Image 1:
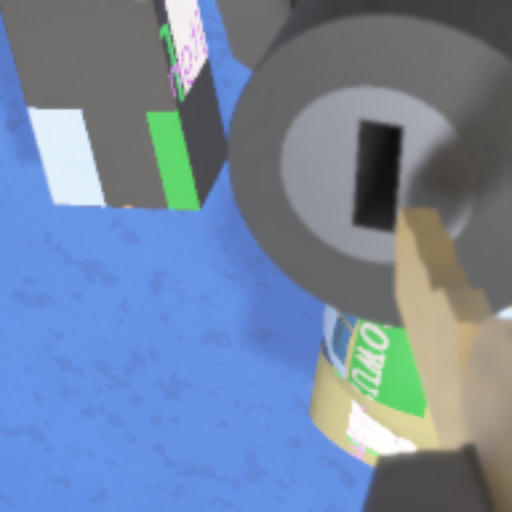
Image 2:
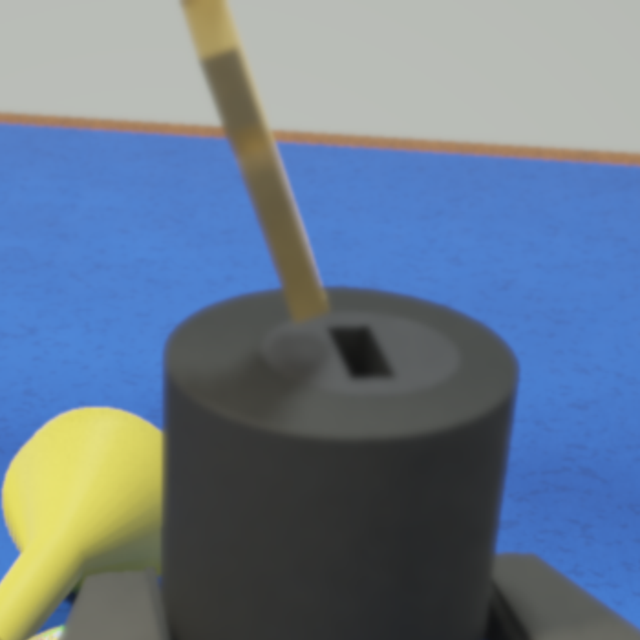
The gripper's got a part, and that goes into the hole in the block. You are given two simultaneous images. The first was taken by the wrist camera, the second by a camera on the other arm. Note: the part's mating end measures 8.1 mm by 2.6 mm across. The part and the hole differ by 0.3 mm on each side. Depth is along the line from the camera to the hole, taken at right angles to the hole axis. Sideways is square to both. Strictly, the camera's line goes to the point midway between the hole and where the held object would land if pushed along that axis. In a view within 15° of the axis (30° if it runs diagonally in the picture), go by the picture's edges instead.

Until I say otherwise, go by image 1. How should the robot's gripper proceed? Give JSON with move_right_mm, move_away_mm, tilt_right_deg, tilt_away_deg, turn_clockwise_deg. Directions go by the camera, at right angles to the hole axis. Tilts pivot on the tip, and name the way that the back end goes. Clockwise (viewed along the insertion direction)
{"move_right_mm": -3.8, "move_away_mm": -0.4, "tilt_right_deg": -18, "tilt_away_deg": 12, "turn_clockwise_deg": -4}
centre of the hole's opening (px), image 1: (377, 176)
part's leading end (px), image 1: (416, 223)
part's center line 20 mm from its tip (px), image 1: (462, 365)
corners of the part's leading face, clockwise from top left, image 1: (400, 206), (436, 209), (431, 240), (395, 238)
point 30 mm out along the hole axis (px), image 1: (258, 417)
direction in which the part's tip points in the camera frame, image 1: [-0.09, -0.45, 0.89]
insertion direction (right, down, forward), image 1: [0.27, -0.51, 0.82]
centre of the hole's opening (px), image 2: (360, 352)
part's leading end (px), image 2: (309, 309)
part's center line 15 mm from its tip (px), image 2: (246, 125)
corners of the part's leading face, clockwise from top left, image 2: (290, 306), (324, 294), (329, 312), (294, 323)
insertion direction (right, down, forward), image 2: [-0.01, 0.86, 0.50]
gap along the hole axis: 2.8 mm
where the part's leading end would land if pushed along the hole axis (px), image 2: (307, 344)
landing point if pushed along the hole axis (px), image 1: (424, 204)
